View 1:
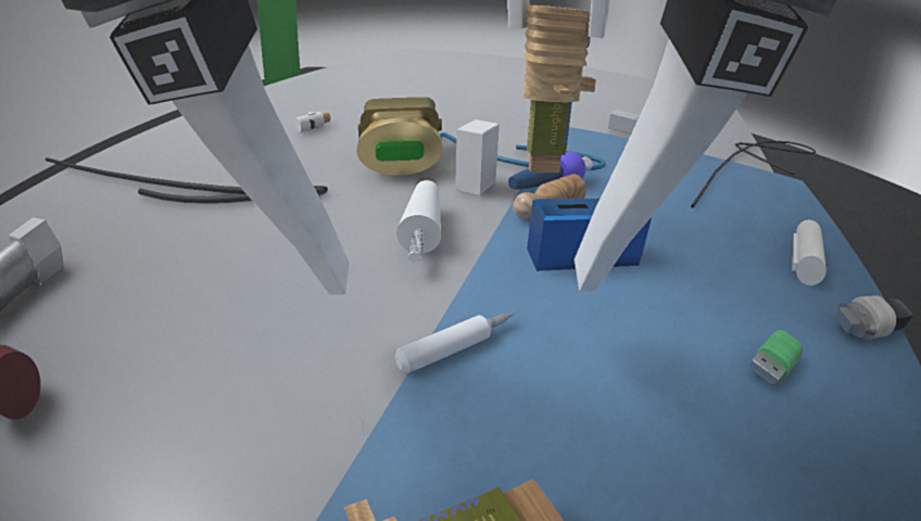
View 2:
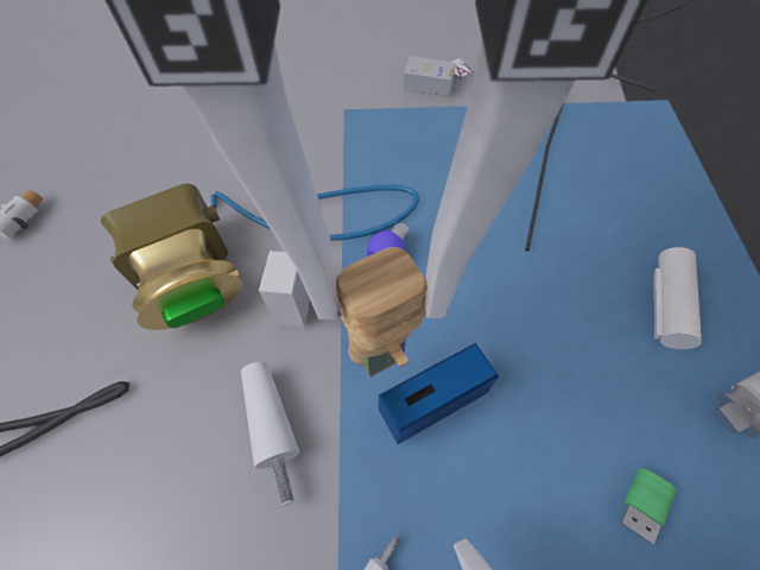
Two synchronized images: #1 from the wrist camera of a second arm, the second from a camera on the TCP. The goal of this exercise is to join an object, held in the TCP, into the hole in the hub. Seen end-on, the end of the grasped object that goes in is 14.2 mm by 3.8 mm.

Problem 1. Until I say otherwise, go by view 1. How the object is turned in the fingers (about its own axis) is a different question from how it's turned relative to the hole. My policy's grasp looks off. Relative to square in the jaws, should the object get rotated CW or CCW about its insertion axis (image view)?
CW
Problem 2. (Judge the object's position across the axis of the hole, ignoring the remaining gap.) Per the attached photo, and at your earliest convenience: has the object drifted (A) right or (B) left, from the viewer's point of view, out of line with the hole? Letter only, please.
B
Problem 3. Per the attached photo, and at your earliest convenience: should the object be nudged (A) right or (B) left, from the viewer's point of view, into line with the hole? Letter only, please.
A
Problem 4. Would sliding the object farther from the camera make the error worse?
Yes
